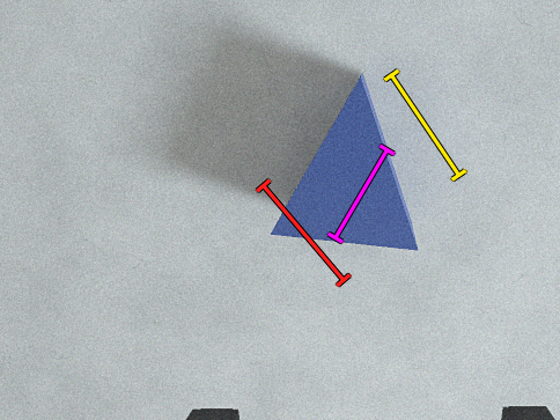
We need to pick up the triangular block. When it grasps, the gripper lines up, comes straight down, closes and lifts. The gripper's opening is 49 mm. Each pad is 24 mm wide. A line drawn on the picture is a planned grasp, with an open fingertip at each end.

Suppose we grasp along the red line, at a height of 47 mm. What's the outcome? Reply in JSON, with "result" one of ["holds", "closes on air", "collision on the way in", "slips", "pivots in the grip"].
{"result": "closes on air"}
